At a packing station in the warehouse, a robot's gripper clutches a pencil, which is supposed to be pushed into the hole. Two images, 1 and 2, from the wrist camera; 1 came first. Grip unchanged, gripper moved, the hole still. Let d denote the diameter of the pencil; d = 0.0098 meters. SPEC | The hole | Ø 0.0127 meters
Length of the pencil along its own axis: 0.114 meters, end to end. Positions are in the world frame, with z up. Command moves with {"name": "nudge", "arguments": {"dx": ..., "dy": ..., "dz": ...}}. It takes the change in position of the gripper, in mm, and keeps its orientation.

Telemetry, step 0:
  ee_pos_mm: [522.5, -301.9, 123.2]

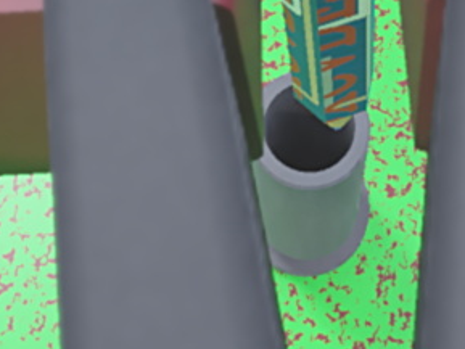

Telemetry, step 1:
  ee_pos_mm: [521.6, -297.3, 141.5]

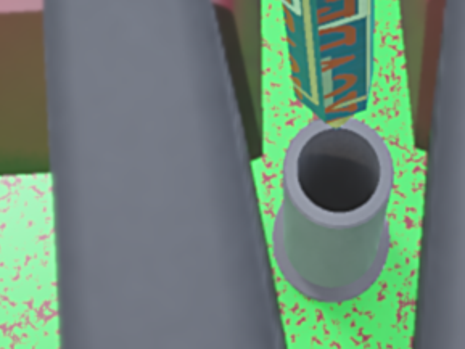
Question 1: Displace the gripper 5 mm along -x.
{"name": "nudge", "arguments": {"dx": -5.0, "dy": 0.0, "dz": 0.0}}
